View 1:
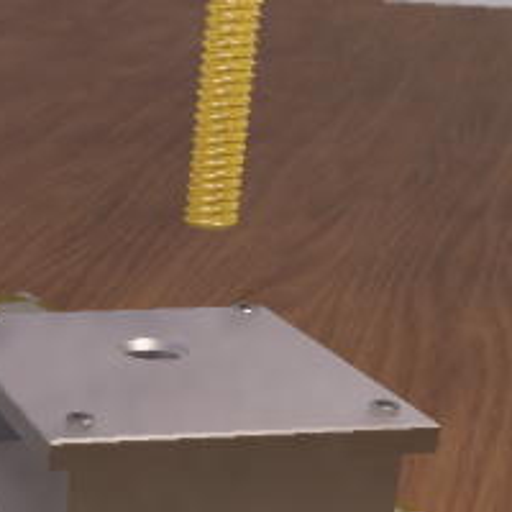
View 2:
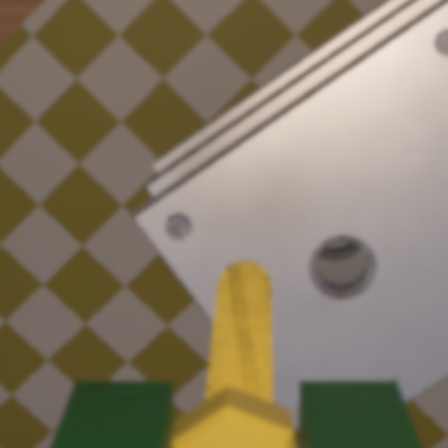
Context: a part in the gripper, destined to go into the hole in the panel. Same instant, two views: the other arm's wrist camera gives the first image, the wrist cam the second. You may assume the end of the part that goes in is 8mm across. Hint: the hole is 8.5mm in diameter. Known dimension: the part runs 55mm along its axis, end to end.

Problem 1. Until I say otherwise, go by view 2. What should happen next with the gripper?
Shift the part 15 mm right and 4 mm to the far side. Then push it straight in.
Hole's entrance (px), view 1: (152, 349)
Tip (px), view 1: (210, 223)
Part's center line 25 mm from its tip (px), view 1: (229, 45)
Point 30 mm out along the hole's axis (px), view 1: (173, 137)
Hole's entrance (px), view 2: (342, 267)
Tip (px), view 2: (244, 284)
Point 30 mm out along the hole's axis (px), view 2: (358, 340)
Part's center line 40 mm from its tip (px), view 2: (238, 406)
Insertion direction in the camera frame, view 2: [0.02, -0.21, 0.98]
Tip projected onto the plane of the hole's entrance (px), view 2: (246, 251)
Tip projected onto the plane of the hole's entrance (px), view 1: (199, 327)
